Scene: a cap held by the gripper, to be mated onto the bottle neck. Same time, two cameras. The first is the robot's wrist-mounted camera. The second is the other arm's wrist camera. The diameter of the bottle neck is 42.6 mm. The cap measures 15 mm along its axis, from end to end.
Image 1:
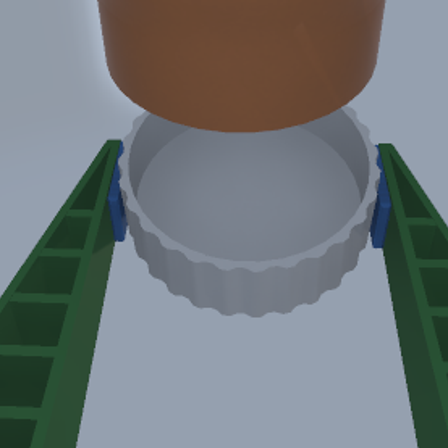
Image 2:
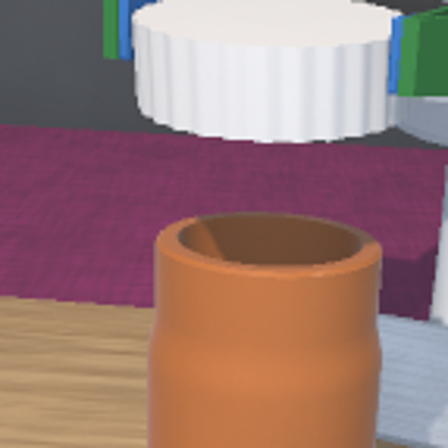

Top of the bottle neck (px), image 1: [239, 48]
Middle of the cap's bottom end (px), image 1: [247, 155]
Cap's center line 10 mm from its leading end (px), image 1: [247, 188]
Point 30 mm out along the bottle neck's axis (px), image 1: [239, 181]
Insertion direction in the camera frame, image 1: [-0.04, -0.81, -0.59]
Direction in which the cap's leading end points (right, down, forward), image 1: [-0.05, -0.73, -0.68]
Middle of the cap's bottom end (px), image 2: [276, 103]
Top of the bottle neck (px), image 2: [271, 239]
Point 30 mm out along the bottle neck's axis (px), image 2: [277, 79]
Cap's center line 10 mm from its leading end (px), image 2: [276, 47]
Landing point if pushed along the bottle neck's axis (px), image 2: [271, 243]
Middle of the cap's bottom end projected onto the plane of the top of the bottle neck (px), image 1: [248, 38]
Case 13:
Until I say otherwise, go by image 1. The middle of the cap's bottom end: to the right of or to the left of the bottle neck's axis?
Right
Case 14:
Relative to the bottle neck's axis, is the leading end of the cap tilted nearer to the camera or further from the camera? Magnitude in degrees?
7 deg nearer
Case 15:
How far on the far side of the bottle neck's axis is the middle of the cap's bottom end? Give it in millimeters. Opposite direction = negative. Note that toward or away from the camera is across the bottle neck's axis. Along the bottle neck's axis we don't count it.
+2.8
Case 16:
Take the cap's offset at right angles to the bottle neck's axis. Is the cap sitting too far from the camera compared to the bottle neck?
Yes
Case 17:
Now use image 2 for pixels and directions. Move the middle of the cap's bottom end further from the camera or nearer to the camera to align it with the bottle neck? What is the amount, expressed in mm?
3.1 mm further
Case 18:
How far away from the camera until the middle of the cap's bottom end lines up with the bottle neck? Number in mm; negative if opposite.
+3.1
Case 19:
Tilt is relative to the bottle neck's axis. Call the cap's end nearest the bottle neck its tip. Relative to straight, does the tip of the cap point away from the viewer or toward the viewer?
away
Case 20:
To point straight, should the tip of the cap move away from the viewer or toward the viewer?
toward
